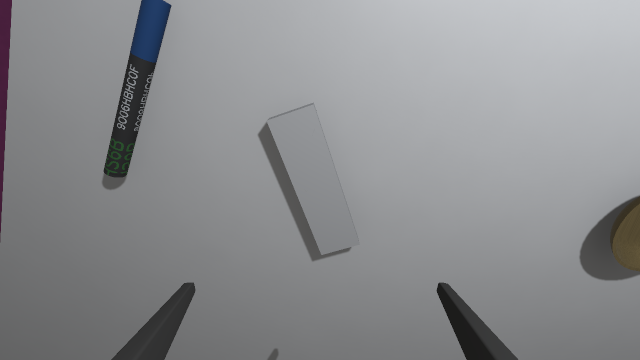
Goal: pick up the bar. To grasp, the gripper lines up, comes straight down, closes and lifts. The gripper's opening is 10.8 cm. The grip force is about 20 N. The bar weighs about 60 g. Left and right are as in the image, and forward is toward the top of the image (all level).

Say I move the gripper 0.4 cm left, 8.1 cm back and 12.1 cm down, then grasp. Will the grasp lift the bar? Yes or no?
No

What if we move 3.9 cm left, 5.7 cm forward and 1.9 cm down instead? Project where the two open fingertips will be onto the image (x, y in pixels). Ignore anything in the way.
(96, 151) and (351, 153)

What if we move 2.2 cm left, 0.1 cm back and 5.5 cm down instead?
(197, 222) and (366, 223)

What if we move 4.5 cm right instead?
(296, 286) and (537, 286)

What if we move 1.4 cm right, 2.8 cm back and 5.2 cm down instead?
(257, 258) and (417, 259)
